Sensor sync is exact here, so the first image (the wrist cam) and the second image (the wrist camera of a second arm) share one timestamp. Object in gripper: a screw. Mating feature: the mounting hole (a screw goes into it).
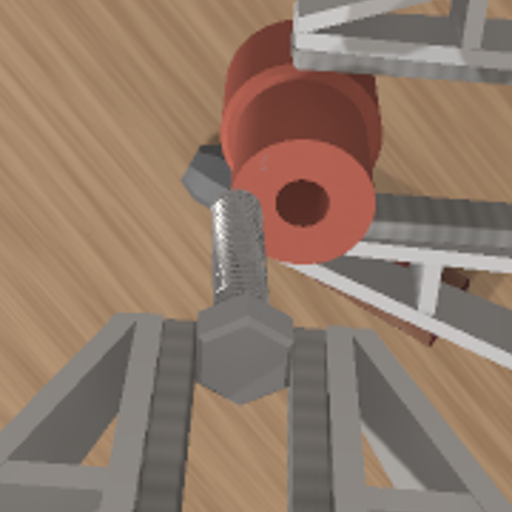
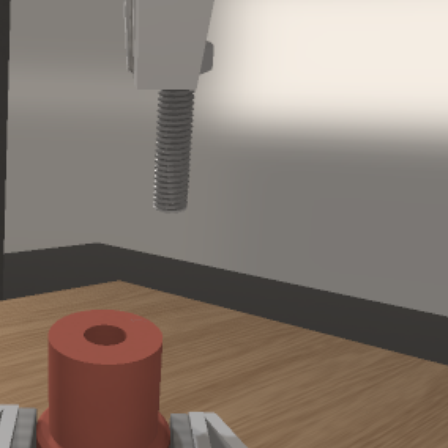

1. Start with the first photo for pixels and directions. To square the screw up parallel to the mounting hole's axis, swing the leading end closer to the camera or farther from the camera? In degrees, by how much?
0 deg

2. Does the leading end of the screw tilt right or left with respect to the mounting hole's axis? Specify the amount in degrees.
left, 4 deg

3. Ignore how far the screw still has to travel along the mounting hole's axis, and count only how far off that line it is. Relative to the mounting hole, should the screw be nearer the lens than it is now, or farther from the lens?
Farther

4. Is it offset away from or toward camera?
Toward
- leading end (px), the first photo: (236, 209)
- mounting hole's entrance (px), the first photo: (302, 203)
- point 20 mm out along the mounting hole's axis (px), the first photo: (305, 344)
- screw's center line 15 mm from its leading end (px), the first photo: (242, 331)
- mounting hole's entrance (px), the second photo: (105, 334)
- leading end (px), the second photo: (169, 207)
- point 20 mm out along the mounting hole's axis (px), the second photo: (109, 163)
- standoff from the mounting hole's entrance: 13 mm
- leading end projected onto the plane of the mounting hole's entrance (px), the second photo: (164, 313)
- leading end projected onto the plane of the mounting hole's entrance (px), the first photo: (242, 128)
